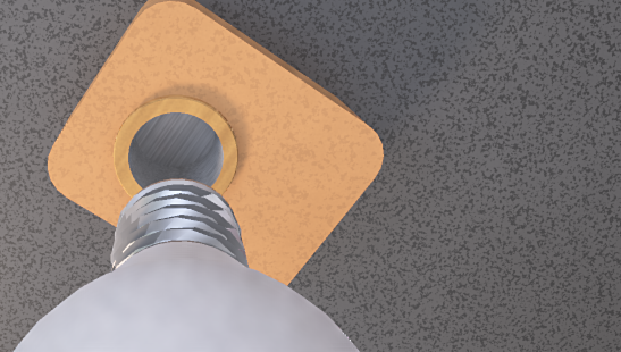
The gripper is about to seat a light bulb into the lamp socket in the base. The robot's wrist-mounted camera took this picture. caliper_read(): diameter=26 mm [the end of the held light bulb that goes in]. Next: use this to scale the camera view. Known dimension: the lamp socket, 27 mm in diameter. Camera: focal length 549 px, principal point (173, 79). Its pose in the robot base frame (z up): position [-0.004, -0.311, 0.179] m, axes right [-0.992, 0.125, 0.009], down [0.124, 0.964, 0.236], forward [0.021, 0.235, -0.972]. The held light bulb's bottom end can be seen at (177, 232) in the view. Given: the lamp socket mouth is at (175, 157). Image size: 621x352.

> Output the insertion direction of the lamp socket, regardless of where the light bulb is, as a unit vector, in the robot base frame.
[0.00, 0.00, -1.00]
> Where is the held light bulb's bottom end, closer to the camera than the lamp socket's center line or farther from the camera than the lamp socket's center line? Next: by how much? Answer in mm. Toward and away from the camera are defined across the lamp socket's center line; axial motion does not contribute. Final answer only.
Closer, 0.1 mm
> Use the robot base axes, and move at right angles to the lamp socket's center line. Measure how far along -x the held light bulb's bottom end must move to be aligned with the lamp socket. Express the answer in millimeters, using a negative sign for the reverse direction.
+0.1
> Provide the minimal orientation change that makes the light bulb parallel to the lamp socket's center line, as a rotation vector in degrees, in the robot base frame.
[0, 0, 0]
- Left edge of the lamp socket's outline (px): (128, 159)
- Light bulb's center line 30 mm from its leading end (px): (181, 330)
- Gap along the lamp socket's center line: 41.8 mm
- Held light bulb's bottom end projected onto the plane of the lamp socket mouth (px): (175, 157)
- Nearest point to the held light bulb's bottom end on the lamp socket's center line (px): (178, 233)
